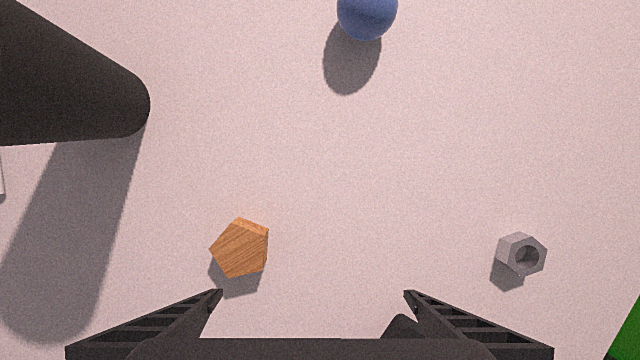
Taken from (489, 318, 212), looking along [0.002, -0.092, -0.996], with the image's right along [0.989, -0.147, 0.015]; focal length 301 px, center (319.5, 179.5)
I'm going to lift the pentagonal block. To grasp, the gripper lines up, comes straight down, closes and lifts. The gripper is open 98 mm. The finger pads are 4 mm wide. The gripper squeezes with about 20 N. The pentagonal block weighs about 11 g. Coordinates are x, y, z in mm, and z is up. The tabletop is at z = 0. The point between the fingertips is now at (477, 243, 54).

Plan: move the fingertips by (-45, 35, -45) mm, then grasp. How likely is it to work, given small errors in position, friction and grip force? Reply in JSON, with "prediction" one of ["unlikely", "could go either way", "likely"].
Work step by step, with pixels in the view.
Open fingertips: (168, 221) and (312, 223)
Their height above the table: 9 mm
Way in: clear.
The fingers overlap it by 10 mm from their tips.
They only catch its edge, so the first finger pushes it aside.
Answer: {"prediction": "unlikely"}

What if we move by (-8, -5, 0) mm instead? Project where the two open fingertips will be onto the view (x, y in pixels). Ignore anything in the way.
(209, 303) and (388, 304)

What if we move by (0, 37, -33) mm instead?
(228, 213) and (381, 215)
